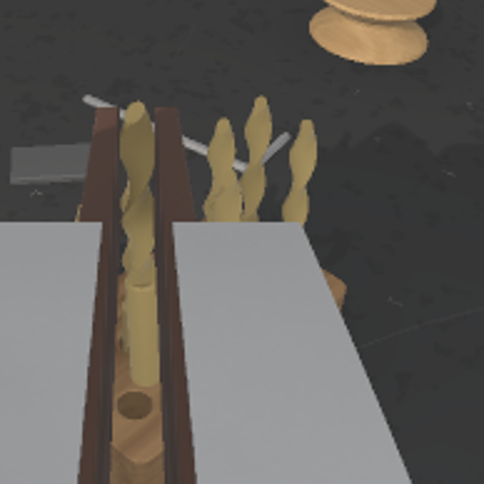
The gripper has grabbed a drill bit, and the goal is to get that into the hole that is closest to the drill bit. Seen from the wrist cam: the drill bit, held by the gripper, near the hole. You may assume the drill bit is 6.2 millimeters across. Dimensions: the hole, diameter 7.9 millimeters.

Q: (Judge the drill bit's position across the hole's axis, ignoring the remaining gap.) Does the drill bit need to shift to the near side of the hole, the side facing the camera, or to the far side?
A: far

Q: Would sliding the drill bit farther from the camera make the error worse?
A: No

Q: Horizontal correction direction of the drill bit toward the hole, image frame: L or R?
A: L

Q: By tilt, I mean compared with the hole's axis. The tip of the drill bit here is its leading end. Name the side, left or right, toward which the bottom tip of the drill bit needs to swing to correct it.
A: left

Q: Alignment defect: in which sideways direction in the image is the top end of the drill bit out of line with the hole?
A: Left
